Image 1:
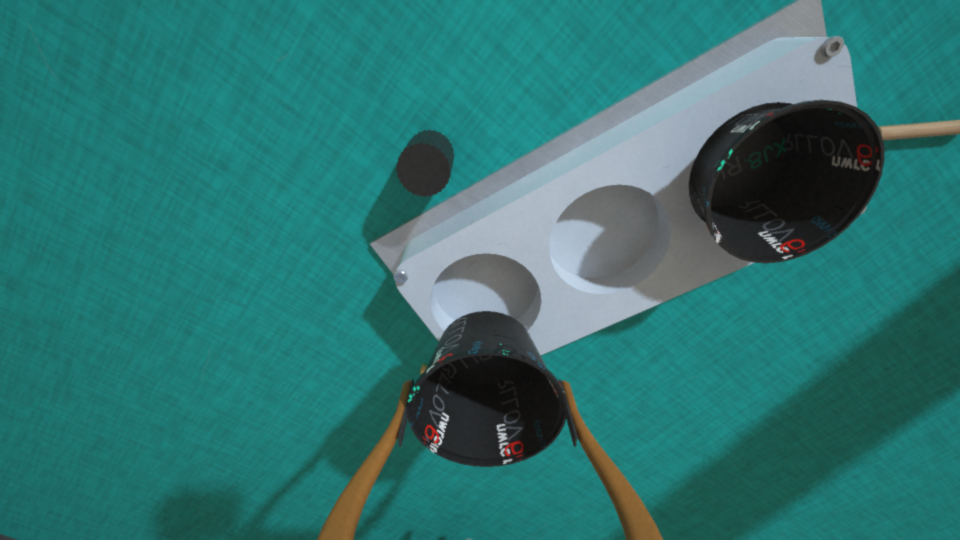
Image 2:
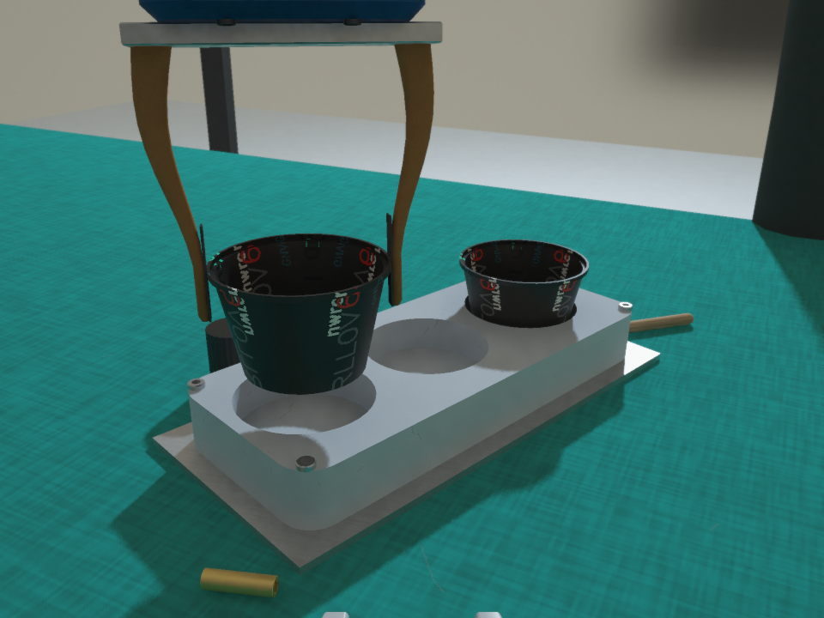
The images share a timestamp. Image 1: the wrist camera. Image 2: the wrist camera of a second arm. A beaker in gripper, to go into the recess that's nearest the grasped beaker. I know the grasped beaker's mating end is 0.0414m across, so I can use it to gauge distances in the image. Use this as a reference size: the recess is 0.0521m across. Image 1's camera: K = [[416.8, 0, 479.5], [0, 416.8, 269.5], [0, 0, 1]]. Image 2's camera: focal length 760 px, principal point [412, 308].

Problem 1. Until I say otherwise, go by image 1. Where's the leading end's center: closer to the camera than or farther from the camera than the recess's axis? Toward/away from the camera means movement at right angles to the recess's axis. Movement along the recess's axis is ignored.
farther
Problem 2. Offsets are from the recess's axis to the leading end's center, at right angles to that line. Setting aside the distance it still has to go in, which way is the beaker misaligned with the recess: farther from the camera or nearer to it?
Farther
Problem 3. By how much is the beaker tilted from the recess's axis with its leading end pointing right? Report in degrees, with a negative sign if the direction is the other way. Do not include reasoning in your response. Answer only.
0
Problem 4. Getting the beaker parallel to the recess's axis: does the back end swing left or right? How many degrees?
0°
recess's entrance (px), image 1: [485, 303]
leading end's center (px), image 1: [485, 349]
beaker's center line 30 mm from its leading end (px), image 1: [486, 400]
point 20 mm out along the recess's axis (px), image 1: [486, 328]
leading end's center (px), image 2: [305, 364]
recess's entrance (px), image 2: [304, 394]
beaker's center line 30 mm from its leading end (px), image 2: [301, 281]
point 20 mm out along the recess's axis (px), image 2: [302, 345]
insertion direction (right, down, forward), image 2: [-0.01, 0.92, 0.40]
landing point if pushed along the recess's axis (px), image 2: [308, 412]
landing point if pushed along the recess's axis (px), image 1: [485, 324]
